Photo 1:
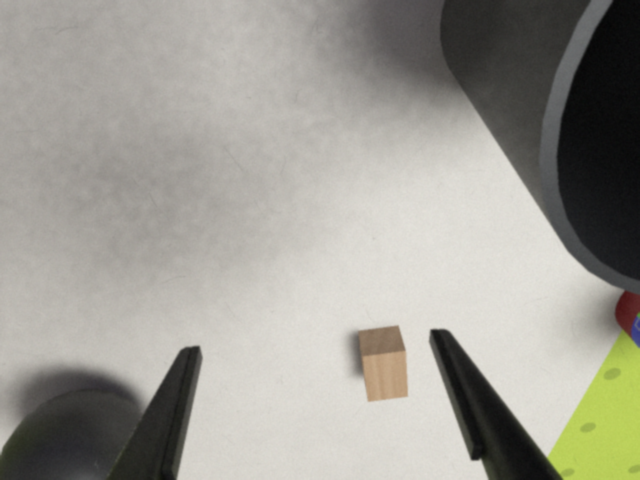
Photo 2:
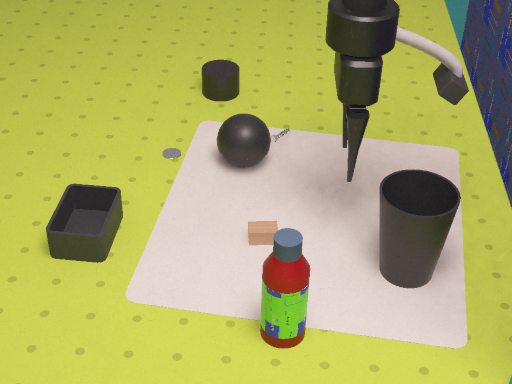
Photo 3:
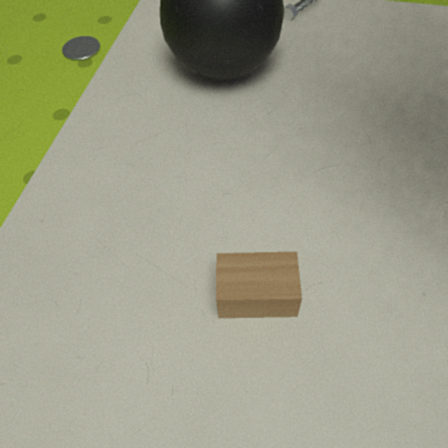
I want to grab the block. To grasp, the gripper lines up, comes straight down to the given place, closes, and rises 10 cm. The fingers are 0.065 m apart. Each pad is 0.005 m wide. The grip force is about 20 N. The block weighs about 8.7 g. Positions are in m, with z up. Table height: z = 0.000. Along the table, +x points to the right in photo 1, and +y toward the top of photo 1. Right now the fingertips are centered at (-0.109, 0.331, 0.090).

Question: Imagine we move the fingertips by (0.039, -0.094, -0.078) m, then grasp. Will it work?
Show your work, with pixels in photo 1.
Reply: Open fingertips: (321, 370) and (442, 361)
Their height above the table: 0.012 m
Way in: clear.
The fingers overlap it by 0.007 m from their tips.
Width at the pads: 0.021 m
Once gripped, the pads press on it about 5° from head-on.
Weight: about 8.7 g
Center of mass: (383, 363), 0.001 m horizontally from the middle of where it's gripped
The pads can hold that.
Answer: Yes

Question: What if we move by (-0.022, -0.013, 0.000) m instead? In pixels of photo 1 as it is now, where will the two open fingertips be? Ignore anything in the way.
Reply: (134, 386) and (352, 370)

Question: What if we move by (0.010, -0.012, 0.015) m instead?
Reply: (237, 420) and (474, 402)

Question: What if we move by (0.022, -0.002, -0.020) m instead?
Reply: (280, 308) and (478, 294)

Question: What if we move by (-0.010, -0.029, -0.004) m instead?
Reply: (184, 409) and (385, 394)

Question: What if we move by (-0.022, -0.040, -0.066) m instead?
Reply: (186, 311) and (332, 301)

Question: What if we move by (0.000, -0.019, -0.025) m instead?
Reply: (220, 340) and (404, 327)

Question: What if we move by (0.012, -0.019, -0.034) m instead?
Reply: (257, 320) and (432, 308)
